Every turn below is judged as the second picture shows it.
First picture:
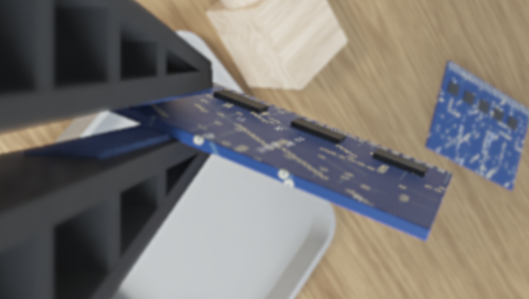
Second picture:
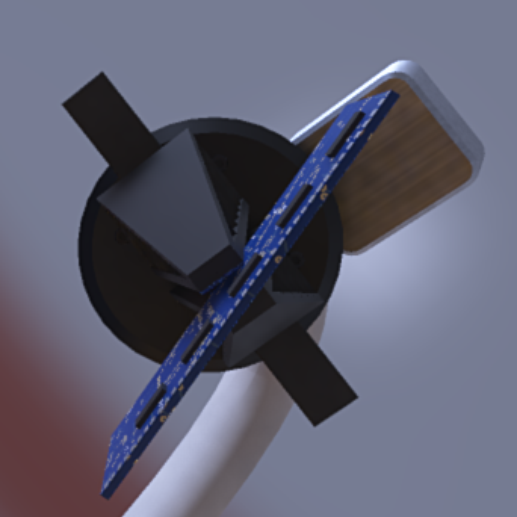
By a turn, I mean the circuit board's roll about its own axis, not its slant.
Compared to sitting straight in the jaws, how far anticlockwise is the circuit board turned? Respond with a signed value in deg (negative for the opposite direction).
19

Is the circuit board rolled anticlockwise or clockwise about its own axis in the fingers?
anticlockwise
